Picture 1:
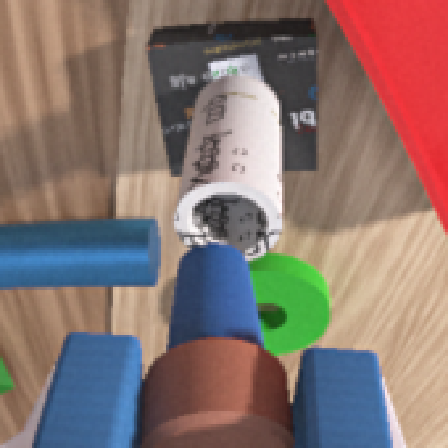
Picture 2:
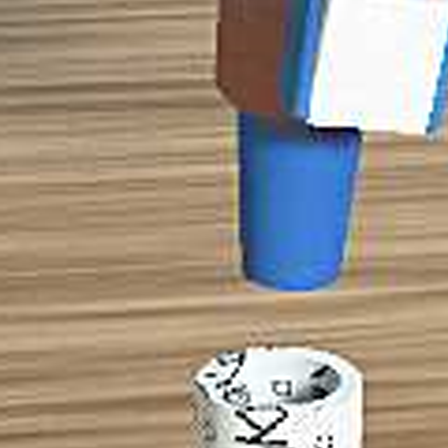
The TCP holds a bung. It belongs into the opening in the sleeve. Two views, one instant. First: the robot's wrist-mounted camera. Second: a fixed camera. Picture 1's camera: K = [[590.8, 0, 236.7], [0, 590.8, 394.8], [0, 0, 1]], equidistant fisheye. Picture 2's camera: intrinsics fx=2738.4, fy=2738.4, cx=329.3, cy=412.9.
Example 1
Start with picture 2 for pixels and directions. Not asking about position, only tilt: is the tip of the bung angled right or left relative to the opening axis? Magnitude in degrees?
left, 3°

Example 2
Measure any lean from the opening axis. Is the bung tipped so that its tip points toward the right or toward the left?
Its tip points toward the left.

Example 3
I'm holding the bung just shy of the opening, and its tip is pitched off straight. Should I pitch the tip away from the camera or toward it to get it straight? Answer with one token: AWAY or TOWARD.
TOWARD

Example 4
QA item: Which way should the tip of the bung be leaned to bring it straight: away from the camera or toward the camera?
The tip should be leaned 4° toward the camera.

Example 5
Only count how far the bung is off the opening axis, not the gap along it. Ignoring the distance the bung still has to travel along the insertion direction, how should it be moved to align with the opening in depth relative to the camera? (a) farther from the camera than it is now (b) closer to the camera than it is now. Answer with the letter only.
b

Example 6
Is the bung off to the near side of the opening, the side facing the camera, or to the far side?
far

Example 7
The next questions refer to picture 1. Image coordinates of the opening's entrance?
(227, 224)

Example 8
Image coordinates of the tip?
(212, 269)

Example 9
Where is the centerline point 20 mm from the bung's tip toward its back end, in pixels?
(215, 373)

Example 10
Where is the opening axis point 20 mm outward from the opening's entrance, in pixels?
(221, 313)

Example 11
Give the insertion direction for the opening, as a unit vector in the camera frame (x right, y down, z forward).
[0.04, -0.84, 0.54]

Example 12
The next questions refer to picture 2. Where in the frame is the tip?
(290, 268)

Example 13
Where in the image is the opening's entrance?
(279, 380)

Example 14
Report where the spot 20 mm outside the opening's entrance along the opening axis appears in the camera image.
(281, 210)

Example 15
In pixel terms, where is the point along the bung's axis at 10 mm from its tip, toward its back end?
(296, 185)

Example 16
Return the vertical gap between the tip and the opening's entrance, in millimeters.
12.5 mm

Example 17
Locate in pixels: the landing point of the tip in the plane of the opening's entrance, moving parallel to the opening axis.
(289, 372)

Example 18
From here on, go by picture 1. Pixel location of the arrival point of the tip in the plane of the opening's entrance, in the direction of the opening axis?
(218, 217)

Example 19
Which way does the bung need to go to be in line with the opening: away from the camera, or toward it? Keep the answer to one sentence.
It needs to go away from the camera.

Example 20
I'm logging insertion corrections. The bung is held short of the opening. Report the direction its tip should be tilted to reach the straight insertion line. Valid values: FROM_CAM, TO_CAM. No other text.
TO_CAM

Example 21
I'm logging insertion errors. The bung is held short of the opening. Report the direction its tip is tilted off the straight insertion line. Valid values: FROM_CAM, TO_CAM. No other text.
FROM_CAM
